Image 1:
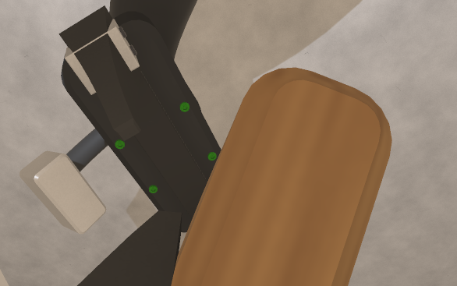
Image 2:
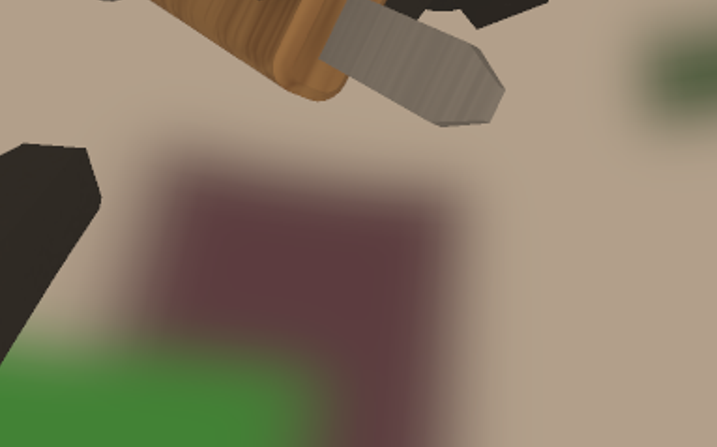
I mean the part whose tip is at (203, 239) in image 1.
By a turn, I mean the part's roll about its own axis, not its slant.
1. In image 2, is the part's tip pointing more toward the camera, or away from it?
toward
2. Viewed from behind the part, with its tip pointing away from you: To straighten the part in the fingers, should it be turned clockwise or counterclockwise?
counterclockwise
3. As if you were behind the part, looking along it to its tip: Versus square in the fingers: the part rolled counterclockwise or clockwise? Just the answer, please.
clockwise
